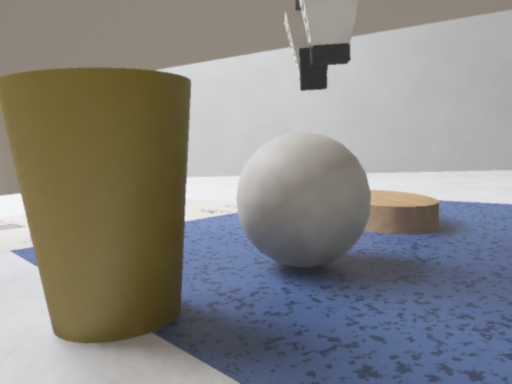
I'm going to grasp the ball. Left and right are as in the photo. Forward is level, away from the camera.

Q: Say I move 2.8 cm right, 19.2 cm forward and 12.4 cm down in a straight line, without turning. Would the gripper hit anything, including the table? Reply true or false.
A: true
